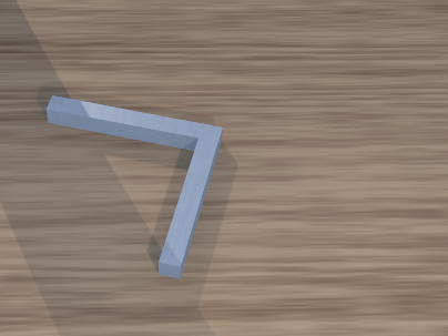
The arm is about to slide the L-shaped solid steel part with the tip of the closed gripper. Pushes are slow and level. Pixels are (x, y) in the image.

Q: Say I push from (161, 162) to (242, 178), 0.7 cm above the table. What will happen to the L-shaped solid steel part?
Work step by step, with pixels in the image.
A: In the image, it goes mostly right.
The center of mass is at (159, 161).
The push's line passes through the center of mass.
Pushing right, through the center of mass, slides it with almost no turn.
Answer: It slides along with almost no turn.
